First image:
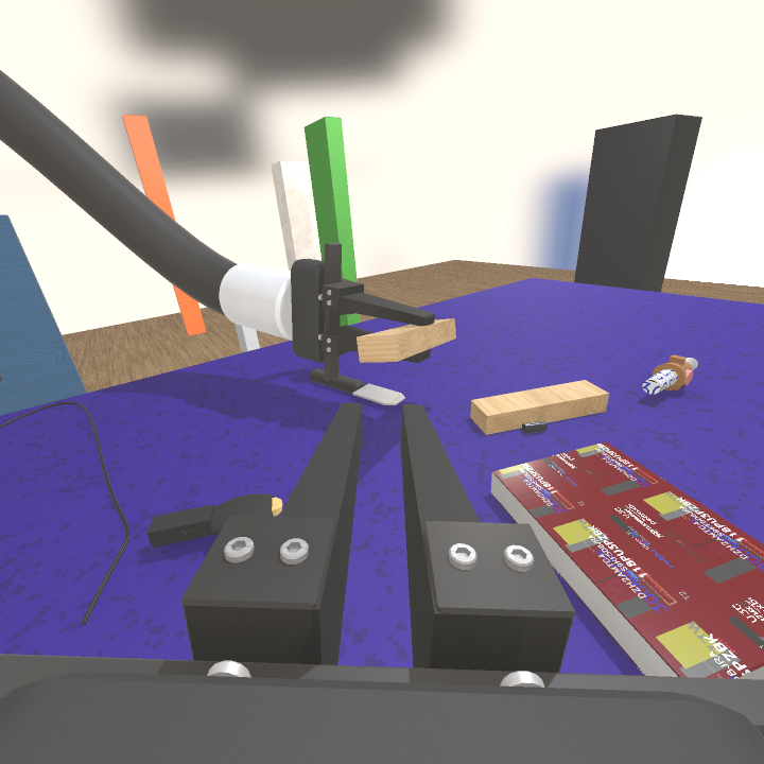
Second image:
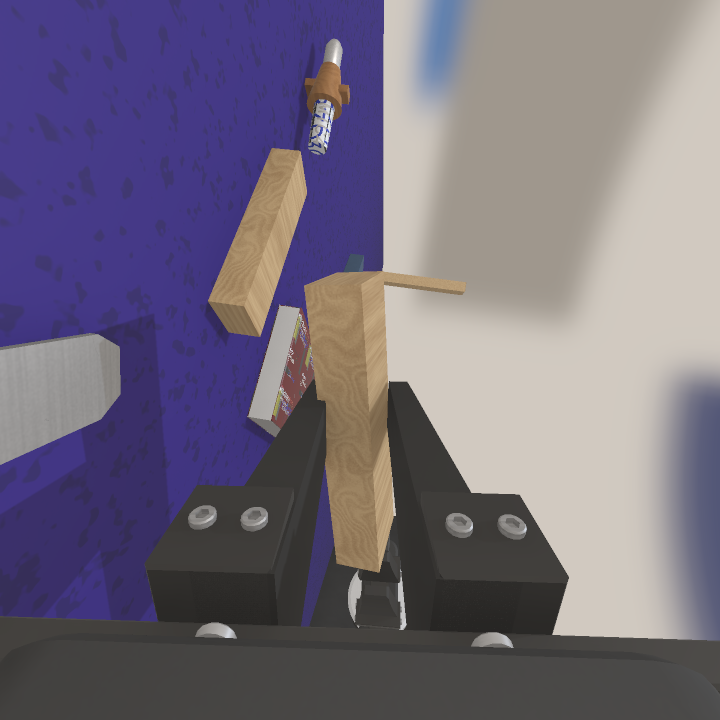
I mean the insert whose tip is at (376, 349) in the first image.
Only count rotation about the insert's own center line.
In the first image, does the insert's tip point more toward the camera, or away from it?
toward

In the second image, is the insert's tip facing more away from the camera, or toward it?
away

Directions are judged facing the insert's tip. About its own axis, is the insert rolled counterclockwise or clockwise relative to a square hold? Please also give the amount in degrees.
counterclockwise, 15°

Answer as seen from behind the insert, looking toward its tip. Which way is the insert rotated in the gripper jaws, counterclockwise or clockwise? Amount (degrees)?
clockwise, 15°
